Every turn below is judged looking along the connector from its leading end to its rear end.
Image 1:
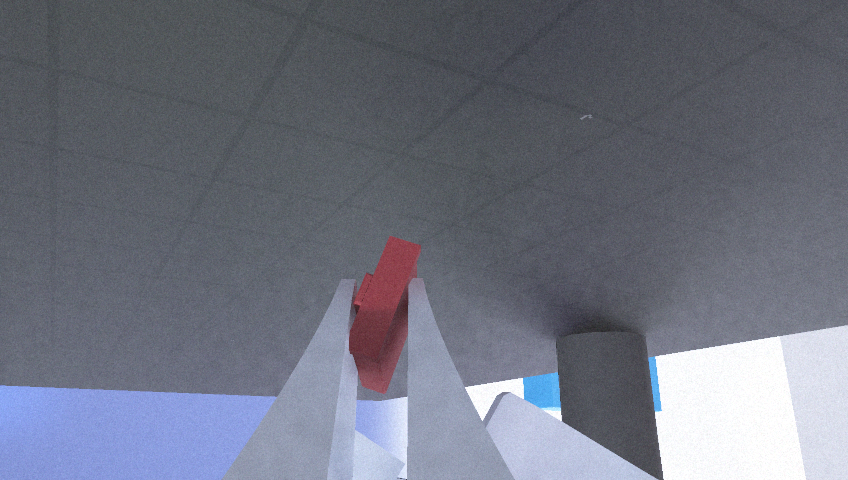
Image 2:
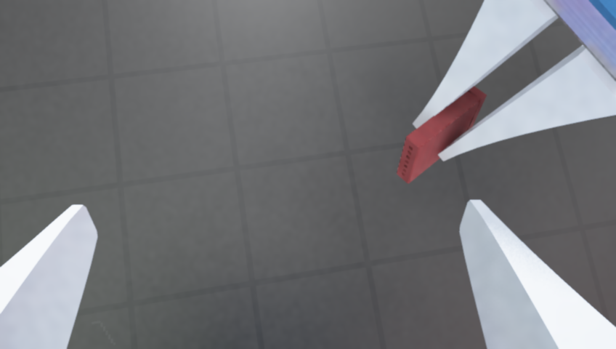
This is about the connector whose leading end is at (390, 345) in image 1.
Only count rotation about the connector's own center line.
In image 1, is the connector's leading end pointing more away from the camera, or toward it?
away

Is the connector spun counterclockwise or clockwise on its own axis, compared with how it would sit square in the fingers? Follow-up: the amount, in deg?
20° counterclockwise
